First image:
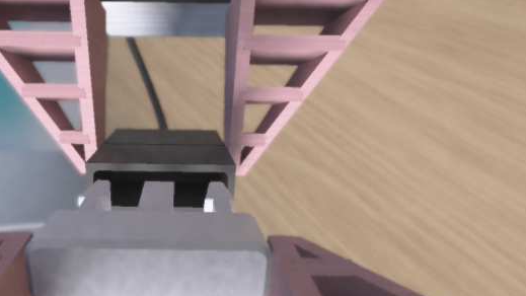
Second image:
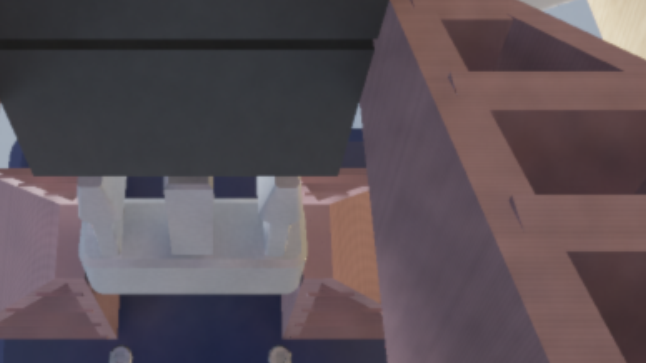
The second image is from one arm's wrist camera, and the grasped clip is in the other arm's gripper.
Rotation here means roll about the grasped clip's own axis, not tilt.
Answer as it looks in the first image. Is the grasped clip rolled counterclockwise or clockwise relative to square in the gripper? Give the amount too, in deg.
0°
